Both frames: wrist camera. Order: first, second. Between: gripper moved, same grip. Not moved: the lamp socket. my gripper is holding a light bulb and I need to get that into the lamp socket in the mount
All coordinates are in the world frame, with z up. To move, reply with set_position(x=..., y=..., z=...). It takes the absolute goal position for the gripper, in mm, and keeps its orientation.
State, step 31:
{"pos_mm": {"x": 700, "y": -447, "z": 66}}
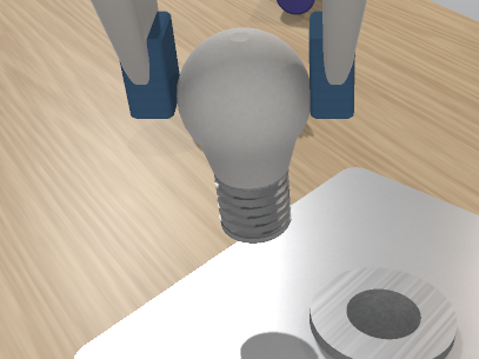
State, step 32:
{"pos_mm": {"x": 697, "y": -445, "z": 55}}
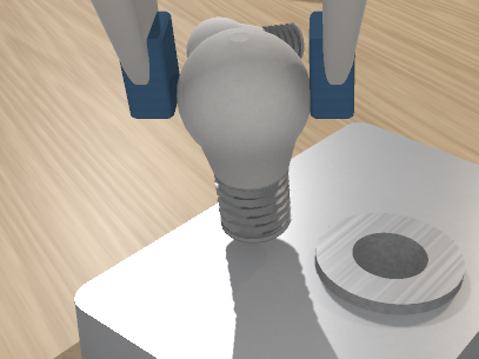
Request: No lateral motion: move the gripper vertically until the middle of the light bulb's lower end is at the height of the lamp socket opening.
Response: set_position(x=697, y=-445, z=54)
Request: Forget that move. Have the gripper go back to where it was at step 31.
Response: set_position(x=700, y=-447, z=66)
